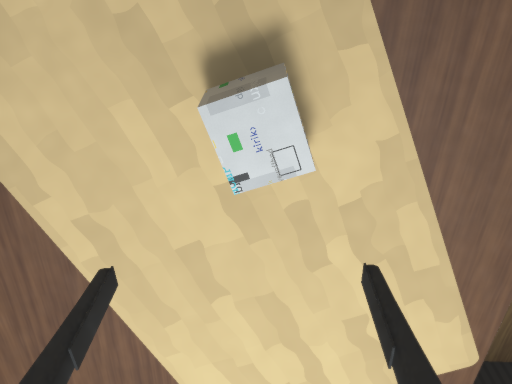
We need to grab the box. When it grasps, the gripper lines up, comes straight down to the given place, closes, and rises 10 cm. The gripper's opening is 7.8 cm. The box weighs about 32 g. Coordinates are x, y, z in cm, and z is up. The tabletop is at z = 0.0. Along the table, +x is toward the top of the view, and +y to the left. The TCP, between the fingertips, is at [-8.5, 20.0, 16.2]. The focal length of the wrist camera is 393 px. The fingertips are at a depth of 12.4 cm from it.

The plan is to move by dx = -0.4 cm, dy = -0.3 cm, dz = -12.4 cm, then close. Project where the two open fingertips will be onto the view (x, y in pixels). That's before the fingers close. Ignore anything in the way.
[190, 142] and [320, 139]

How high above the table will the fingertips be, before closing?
3.8 cm

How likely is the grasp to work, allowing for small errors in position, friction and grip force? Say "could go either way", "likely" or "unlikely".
could go either way

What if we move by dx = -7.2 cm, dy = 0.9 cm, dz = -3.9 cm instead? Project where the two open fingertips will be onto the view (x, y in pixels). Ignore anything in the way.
[150, 334] and [307, 333]

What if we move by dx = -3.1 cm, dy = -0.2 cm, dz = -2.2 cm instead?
[151, 299] and [344, 297]

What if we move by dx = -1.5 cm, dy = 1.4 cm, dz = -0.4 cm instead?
[88, 302] and [313, 299]
